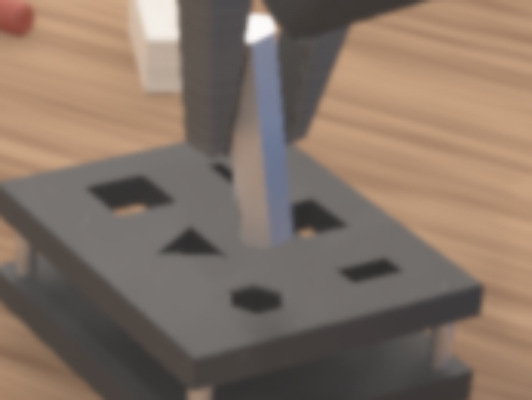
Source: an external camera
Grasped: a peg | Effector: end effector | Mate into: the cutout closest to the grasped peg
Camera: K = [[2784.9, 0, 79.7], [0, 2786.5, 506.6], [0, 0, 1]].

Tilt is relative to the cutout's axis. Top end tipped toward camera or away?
toward

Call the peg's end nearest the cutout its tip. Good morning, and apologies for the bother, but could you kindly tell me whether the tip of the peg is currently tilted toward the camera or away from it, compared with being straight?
Away

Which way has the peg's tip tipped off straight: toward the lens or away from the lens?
Away from the lens, by 4.6°.

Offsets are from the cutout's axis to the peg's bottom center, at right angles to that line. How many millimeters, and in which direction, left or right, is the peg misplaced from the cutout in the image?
1.0 mm, right

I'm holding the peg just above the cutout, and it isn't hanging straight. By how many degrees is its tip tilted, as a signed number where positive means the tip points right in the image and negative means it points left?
8.4°

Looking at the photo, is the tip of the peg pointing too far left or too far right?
It's pointing too far right.

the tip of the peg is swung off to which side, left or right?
right
